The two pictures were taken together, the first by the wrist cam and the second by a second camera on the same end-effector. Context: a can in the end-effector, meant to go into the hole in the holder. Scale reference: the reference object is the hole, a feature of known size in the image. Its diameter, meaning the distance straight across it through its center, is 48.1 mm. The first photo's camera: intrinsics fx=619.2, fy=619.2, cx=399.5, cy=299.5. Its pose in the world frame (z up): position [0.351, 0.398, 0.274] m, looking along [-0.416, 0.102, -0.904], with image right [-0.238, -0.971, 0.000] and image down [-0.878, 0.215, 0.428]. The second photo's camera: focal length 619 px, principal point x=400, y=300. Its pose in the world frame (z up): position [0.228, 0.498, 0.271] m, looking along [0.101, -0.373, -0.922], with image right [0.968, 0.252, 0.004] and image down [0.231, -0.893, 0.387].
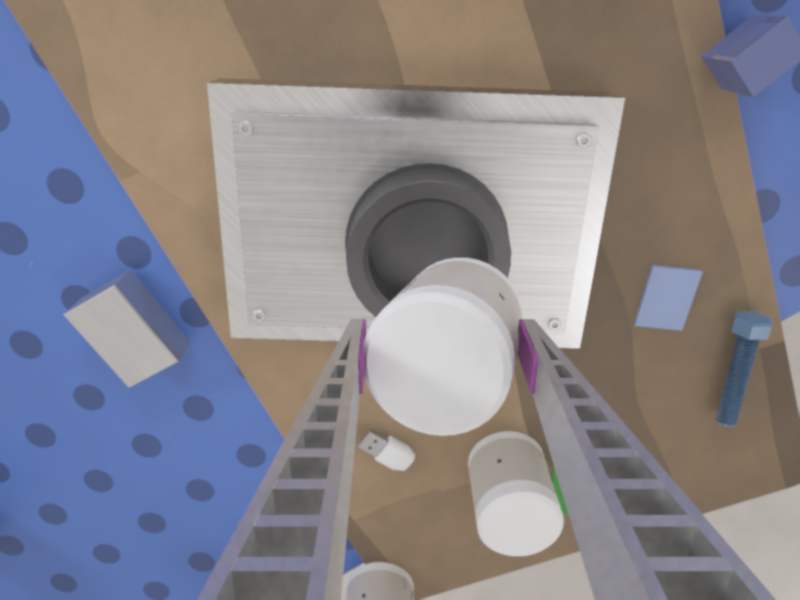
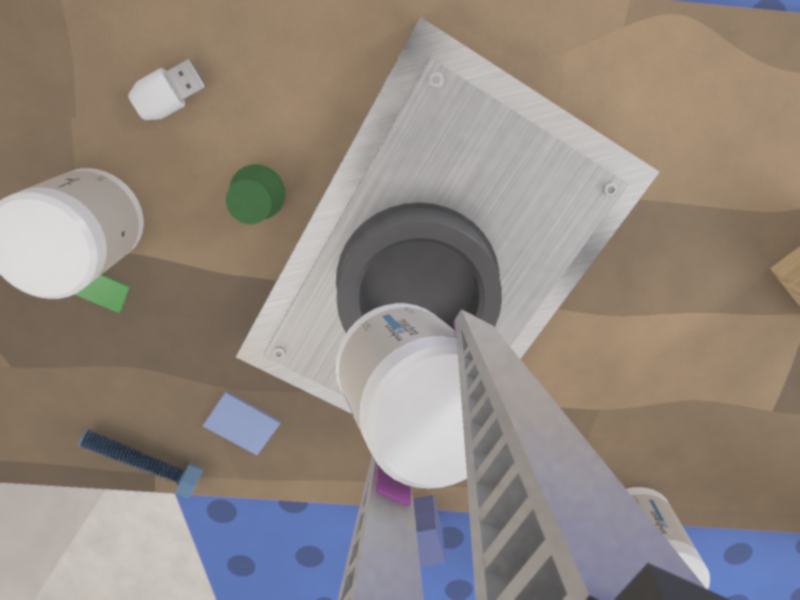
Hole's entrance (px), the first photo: x=428, y=262
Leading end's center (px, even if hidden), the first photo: x=463, y=315
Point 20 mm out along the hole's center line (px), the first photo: x=430, y=282
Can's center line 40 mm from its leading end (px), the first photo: x=440, y=355
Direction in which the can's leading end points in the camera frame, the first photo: [0.26, -0.26, 0.93]
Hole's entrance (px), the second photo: x=419, y=301
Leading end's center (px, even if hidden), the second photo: x=395, y=361
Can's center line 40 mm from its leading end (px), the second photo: x=431, y=406
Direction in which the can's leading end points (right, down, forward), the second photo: [-0.27, -0.23, 0.94]
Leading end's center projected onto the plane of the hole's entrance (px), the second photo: x=395, y=316
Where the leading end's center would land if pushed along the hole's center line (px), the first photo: x=454, y=274
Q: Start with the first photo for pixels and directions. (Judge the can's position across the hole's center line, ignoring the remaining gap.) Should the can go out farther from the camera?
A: No
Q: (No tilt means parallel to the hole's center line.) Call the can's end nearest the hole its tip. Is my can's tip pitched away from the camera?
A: Yes.
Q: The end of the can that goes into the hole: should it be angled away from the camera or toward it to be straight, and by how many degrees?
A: Toward the camera, 12.0°
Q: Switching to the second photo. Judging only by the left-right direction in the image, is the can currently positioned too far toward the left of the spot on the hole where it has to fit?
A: Yes
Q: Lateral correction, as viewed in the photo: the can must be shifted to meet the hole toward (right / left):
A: Right
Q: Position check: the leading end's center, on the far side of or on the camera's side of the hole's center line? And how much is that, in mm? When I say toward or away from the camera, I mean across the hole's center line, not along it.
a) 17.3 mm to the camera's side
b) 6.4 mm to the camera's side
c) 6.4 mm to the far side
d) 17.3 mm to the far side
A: c
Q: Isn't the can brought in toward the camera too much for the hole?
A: No
